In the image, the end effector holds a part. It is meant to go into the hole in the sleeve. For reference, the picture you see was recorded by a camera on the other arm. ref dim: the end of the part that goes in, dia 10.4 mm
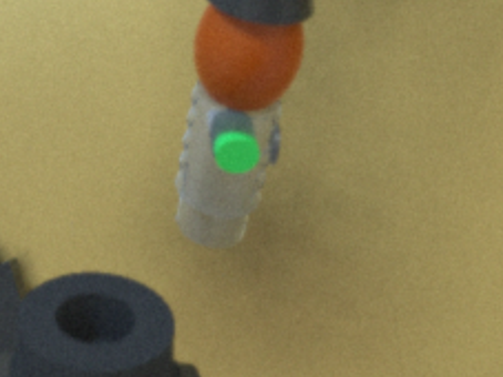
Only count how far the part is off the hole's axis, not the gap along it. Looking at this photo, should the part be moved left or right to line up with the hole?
It should be moved left.

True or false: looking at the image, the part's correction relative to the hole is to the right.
False

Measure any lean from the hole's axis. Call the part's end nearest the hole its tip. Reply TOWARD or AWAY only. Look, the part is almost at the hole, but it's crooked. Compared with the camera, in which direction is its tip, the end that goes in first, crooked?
AWAY

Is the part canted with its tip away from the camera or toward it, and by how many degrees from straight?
Tip away from the camera, 11°

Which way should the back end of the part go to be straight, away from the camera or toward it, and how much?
Away from the camera, 11 degrees.

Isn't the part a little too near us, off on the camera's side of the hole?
No

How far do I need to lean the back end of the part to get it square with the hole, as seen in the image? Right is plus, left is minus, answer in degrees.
-6°

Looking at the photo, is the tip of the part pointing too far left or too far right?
It's pointing too far left.

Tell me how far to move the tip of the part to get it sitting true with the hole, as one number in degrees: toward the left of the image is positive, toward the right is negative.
-6°
